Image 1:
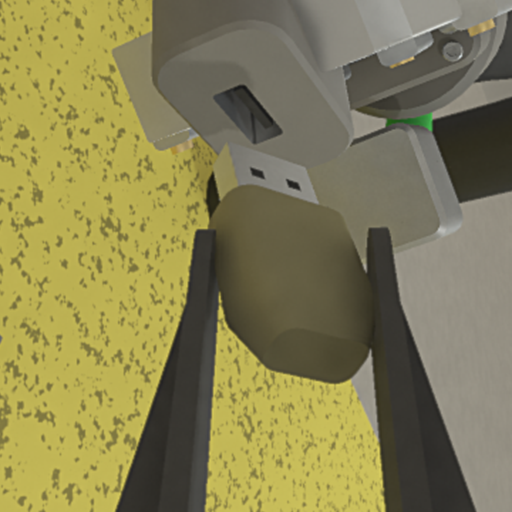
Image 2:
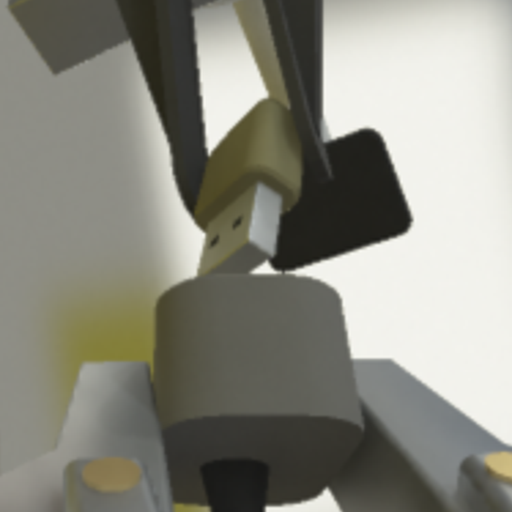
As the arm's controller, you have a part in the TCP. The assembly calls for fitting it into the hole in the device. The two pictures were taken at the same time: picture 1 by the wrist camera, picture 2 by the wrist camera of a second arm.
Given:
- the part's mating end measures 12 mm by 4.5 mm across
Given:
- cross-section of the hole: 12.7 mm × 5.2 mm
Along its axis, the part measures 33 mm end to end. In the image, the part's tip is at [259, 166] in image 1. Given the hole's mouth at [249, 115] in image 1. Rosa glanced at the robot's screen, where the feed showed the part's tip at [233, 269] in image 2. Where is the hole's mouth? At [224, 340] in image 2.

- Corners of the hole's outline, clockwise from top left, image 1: [210, 96], [243, 83], [284, 133], [253, 145]
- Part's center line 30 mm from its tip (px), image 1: [309, 333]
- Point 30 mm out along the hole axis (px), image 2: [210, 155]
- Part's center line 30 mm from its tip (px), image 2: [257, 136]
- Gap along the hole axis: 12.0 mm
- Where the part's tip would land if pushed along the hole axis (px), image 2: [239, 349]
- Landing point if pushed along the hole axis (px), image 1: [253, 99]
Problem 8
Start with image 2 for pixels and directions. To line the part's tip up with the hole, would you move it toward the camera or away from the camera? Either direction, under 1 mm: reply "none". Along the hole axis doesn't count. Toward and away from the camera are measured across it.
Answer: Toward
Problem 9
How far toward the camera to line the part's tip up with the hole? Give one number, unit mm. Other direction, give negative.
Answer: 2.8
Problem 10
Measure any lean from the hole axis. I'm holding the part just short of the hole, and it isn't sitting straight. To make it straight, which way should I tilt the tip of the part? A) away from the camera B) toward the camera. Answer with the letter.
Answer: A
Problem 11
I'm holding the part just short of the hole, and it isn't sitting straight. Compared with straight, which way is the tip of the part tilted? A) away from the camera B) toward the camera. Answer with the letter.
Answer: B
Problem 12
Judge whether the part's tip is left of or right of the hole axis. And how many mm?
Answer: Right, 1.8 mm
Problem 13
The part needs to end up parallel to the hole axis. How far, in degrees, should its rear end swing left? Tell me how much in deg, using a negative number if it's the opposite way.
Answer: 11
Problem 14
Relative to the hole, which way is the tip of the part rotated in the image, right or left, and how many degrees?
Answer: Left, 11 degrees
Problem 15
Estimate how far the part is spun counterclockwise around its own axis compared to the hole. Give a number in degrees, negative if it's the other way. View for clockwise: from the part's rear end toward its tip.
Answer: 32
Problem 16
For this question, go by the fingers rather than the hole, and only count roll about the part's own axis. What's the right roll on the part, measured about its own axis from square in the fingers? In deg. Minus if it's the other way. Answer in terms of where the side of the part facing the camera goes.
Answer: -30
